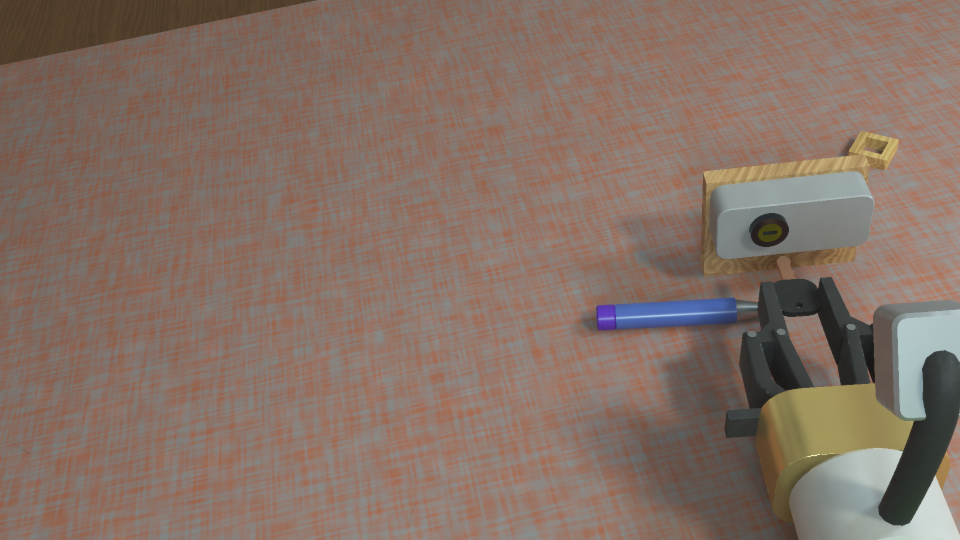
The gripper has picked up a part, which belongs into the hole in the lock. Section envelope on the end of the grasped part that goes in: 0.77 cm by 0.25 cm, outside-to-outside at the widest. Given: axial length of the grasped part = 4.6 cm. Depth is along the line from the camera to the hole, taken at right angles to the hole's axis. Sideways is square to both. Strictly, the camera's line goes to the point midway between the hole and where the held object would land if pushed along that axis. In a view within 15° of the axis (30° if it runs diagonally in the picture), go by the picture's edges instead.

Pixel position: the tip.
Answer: (782, 257)
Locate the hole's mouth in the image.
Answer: (769, 232)
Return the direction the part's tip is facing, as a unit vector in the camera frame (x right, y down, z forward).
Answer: [-0.01, -0.68, 0.73]
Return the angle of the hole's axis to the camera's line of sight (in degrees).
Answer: 43.5°
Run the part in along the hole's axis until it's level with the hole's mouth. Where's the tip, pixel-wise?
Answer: (778, 246)
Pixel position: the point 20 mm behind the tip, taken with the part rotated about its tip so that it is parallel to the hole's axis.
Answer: (790, 281)
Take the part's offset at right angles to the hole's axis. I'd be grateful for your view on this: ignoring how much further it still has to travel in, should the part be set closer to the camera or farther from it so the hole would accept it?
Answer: closer
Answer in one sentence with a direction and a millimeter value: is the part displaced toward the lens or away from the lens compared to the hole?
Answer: It is displaced 12.4 mm away from the lens.
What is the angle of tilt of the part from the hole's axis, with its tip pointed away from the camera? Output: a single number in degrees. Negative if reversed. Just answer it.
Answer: 0.0
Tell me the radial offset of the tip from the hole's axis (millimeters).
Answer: 12.6 mm
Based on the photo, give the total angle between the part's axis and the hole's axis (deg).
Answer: 0.0°
